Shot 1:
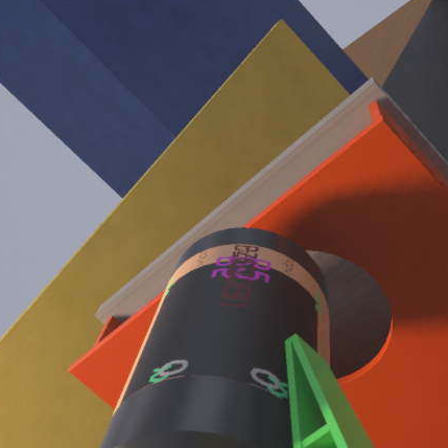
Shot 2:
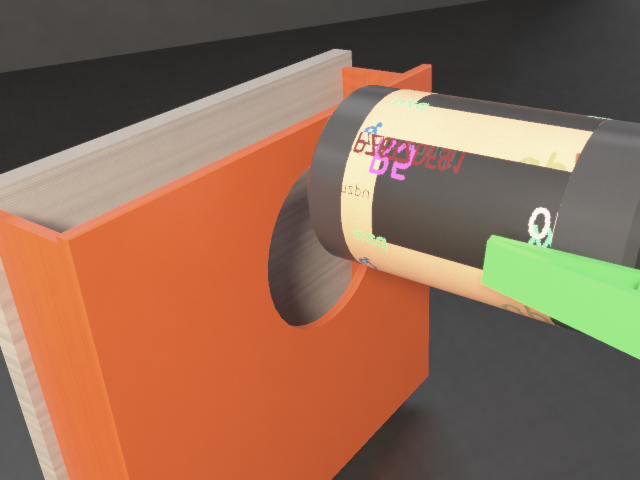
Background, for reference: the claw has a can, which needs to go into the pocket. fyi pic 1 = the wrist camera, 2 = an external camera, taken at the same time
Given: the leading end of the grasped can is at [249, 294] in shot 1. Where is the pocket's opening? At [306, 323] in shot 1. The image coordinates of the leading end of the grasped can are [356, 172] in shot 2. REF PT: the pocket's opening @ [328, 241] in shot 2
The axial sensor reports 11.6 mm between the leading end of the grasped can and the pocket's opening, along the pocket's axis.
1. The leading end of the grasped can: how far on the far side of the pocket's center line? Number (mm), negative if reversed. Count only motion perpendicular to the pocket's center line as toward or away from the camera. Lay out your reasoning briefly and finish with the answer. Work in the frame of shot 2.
Shot 2: leading end at [356, 172], pocket at [328, 241]
Shot 1: leading end at [249, 294], pocket at [306, 323]
Let g be the gap along the axis, d the offset away from shot 2's camera, and s the offset downward in shot 2
s ≈ -20.8 mm
In shot 2 it looks 1.9 mm out along the axis: 0.84 g + 0.55 d + 0.03 s = 1.9
In shot 1 it looks -17.2 mm across the axis (right is positive): 0.98 d + 0.22 s = -17.2
Solving: g = 11.4 mm, d = -12.9 mm
So: -12.9
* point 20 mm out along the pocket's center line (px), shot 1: [305, 365]
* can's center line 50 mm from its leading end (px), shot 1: [223, 422]
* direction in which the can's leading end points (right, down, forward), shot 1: [0.14, -0.41, 0.90]
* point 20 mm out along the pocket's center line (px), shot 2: [386, 259]
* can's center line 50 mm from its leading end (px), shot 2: [536, 213]
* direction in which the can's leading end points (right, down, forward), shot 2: [-0.80, -0.24, 0.55]
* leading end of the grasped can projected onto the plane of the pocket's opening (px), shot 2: [321, 164]
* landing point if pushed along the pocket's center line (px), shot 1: [253, 273]
